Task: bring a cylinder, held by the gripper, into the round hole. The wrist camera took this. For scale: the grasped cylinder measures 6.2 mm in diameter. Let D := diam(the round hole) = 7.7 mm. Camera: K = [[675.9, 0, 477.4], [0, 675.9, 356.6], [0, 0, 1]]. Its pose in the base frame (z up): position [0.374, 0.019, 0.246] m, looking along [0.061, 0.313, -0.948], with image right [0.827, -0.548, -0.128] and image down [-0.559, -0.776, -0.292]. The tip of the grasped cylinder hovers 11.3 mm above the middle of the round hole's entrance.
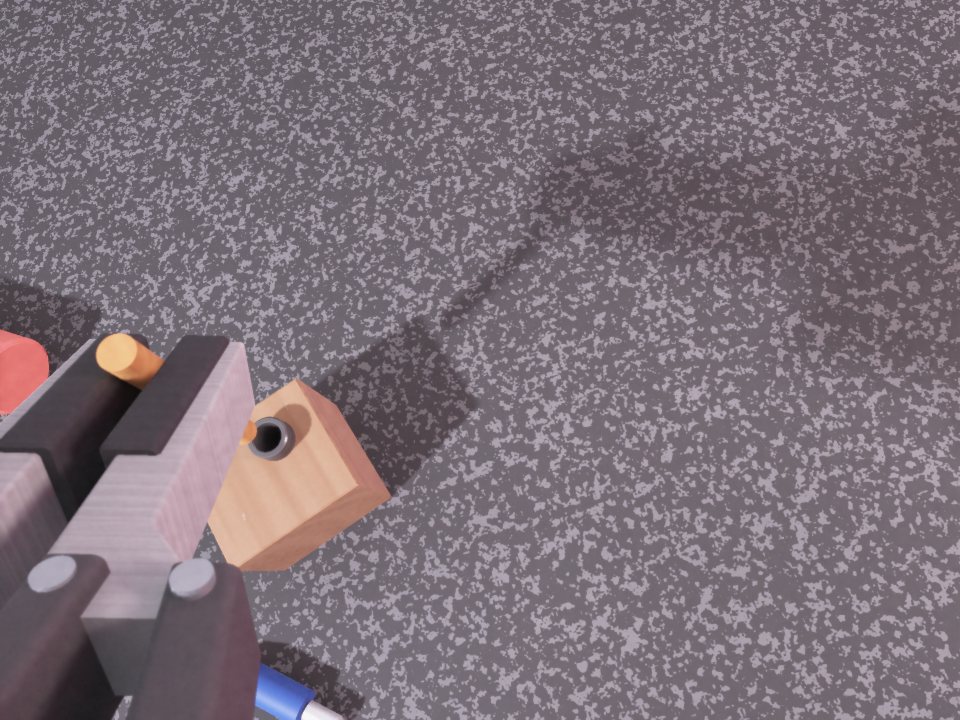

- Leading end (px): [244, 431]
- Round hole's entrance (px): [266, 436]
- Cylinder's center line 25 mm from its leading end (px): [205, 408]
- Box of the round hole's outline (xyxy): [252, 422, 281, 451]
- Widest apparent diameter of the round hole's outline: 31 px
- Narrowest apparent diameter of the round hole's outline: 27 px
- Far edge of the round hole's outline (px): [254, 431]
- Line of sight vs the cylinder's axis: 21°
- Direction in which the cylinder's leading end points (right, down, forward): [-0.01, 0.30, 0.95]
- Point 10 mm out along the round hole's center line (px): [249, 429]
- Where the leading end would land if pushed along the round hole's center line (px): [263, 440]

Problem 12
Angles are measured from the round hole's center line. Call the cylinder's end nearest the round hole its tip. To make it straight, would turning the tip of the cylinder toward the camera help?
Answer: Yes

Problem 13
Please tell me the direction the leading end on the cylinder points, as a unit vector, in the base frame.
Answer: [-0.12, 0.07, -0.99]

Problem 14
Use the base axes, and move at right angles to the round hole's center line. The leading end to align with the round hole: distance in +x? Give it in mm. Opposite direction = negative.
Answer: 1.0

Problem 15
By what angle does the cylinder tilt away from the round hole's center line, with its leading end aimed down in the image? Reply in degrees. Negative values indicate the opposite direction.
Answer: 4

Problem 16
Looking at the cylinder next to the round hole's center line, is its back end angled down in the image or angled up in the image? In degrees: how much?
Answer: 4° up

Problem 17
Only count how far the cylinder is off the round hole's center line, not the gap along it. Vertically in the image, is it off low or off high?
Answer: Low

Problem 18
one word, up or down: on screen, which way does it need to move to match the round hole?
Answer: up

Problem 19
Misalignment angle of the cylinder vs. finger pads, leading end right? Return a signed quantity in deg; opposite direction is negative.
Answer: 0
